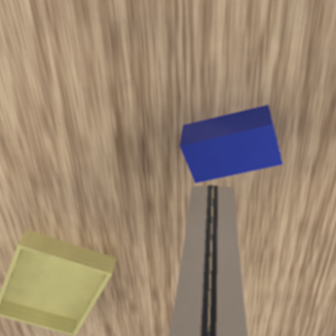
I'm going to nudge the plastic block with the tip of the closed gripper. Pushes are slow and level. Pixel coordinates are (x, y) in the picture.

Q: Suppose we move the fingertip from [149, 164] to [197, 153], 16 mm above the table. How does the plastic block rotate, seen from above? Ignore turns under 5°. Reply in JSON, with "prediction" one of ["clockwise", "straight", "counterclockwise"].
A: {"prediction": "straight"}
